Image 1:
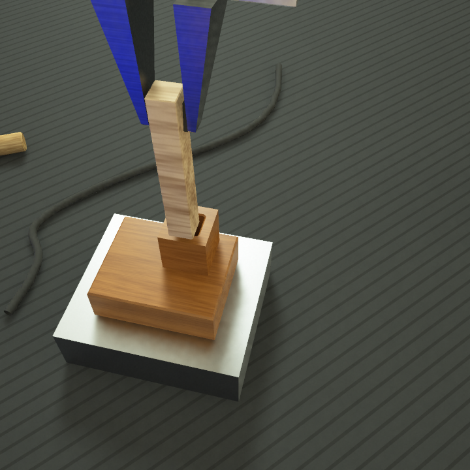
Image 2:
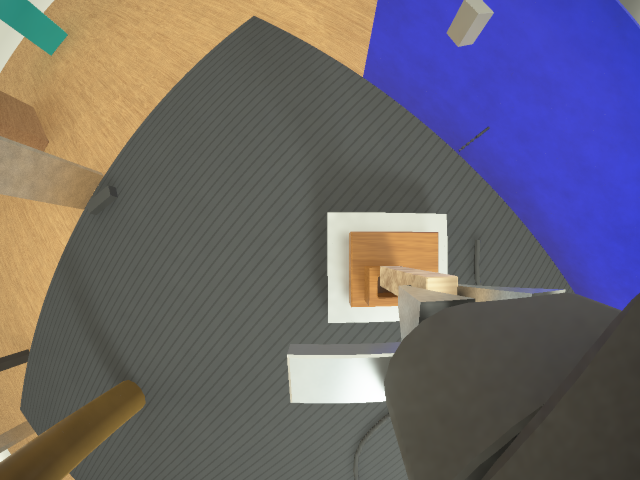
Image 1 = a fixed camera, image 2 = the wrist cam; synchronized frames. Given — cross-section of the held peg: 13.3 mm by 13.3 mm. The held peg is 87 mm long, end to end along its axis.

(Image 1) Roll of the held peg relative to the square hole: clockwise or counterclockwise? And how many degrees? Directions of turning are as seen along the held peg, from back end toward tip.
0°
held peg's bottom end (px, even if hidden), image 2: [389, 275]
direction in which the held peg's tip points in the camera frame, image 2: [0.00, 0.02, 1.00]
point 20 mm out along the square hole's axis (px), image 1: [185, 198]
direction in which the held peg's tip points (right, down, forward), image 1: [0.02, 0.64, 0.77]
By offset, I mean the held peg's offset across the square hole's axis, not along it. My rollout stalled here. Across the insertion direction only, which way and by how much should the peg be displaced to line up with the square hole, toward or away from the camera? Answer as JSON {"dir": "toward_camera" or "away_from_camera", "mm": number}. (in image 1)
{"dir": "away_from_camera", "mm": 7.6}
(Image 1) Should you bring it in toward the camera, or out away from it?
Out away from it
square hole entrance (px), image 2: [388, 286]
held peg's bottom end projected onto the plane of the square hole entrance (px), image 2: [387, 275]
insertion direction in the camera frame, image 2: [0.01, 0.02, 1.00]
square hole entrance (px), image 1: [188, 223]
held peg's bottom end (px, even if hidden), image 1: [184, 228]
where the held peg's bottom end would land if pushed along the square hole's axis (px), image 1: [184, 234]
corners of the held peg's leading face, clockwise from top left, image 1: [176, 218], [198, 221], [192, 239], [169, 235]
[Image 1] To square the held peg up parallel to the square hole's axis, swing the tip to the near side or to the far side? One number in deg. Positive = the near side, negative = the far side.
0
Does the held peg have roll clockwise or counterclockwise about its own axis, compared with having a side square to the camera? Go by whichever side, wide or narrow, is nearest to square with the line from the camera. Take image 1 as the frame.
clockwise
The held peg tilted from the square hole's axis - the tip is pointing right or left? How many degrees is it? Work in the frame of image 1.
right, 1°
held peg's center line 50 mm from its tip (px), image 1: [174, 158]
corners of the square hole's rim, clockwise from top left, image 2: [377, 276], [398, 275], [398, 297], [377, 297]
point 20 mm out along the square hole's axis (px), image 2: [395, 290]
